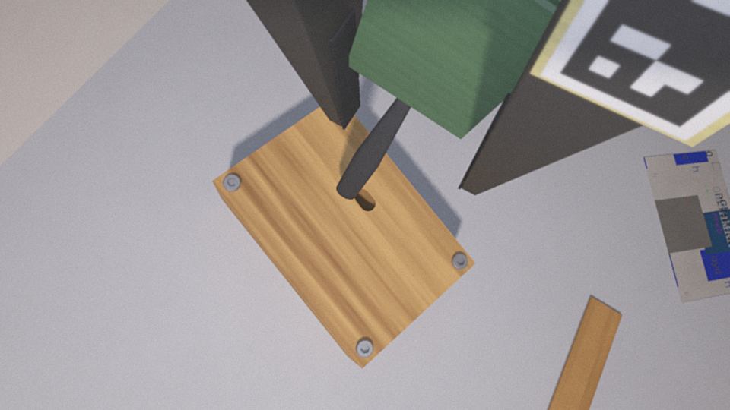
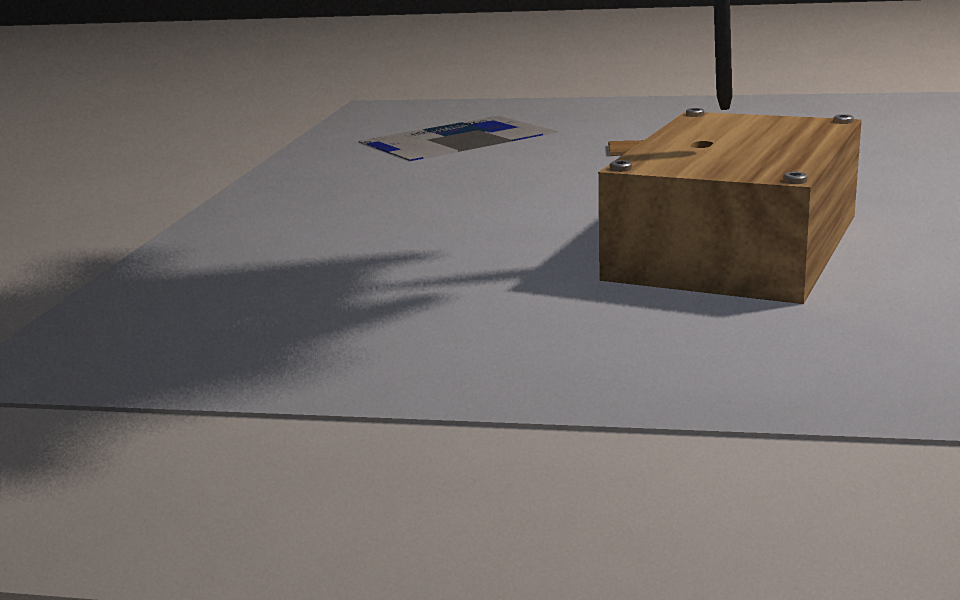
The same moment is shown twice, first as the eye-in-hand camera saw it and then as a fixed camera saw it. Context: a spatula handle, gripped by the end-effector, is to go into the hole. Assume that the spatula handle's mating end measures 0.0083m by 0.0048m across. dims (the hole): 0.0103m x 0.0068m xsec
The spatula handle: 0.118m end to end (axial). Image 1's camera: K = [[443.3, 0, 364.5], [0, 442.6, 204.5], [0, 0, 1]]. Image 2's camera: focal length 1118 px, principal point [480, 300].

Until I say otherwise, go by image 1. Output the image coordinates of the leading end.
[344, 194]

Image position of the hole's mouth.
[365, 200]

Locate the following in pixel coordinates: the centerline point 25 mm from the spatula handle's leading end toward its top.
[357, 173]

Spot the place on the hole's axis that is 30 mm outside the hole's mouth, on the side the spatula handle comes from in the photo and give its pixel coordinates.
[382, 183]

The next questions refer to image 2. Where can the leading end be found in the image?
[724, 108]

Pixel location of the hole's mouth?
[701, 144]

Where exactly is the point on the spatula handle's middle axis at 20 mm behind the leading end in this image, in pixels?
[723, 46]

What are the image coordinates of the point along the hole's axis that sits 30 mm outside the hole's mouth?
[703, 54]

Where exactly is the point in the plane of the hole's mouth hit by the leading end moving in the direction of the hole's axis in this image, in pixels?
[723, 150]

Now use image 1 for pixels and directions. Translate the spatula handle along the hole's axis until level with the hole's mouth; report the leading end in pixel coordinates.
[339, 201]

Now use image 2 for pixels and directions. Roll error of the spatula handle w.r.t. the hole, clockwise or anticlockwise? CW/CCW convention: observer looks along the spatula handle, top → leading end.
anticlockwise

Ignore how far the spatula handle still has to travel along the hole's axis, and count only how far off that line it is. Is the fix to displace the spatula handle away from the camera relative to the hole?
Yes

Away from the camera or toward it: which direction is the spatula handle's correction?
Away from the camera.

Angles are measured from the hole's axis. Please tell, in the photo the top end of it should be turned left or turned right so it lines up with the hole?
right

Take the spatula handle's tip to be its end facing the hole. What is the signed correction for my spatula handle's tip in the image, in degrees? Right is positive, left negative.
-3°

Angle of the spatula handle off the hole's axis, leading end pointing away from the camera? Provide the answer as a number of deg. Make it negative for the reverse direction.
1

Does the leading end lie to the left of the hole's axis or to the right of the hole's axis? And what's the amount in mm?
7.2 mm right

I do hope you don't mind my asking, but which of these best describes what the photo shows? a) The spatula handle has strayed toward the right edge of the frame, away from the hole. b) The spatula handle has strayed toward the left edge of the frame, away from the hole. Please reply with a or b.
a

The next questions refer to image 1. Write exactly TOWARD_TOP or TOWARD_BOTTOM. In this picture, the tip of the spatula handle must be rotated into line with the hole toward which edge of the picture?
TOWARD_TOP

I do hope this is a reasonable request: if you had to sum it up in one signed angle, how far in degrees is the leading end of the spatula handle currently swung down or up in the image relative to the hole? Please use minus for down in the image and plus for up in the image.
-3°

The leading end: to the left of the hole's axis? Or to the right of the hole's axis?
left

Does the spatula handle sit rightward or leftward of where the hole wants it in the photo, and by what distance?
Leftward, 11.0 mm
